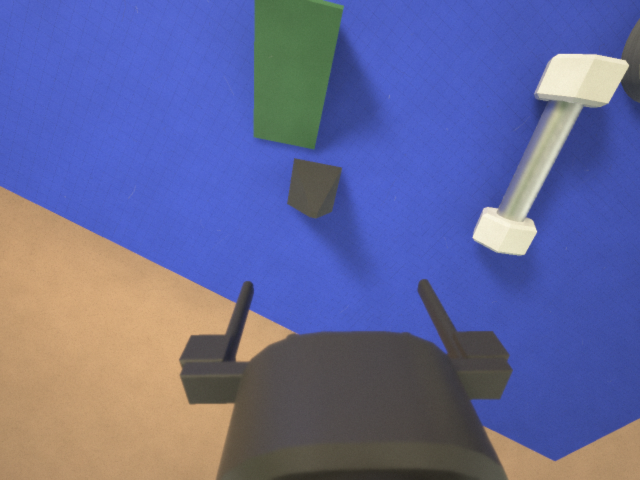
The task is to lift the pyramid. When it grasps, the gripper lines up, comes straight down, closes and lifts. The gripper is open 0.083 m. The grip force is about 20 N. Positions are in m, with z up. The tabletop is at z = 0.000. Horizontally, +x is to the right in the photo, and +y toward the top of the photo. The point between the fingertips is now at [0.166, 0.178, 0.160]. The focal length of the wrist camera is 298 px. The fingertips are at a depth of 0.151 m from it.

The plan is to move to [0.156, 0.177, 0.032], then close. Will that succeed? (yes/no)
yes

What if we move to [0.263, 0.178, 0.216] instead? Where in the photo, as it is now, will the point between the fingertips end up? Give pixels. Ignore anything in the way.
[625, 382]

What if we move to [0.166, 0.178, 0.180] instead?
[338, 314]
